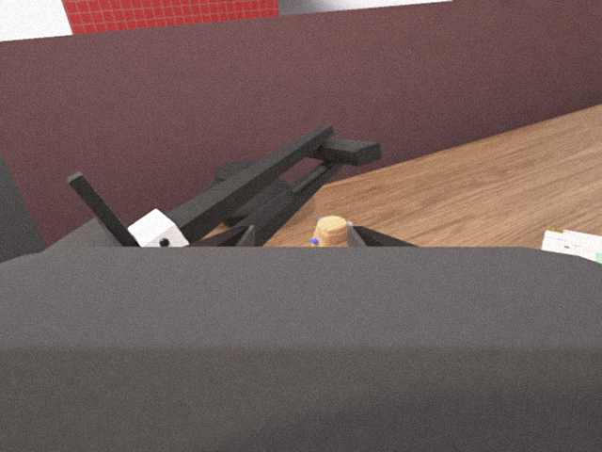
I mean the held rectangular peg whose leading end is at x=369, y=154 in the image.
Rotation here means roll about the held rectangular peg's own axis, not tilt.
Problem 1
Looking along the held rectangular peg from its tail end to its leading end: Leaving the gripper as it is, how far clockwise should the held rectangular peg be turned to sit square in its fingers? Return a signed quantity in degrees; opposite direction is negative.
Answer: 18

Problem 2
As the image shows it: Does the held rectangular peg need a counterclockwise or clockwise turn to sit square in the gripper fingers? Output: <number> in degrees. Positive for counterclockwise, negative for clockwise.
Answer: 18

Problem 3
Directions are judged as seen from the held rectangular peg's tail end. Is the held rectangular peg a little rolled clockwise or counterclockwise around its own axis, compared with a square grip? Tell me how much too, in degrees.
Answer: counterclockwise, 18°

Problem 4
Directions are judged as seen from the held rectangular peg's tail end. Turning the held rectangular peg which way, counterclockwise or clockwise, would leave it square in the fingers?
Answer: clockwise
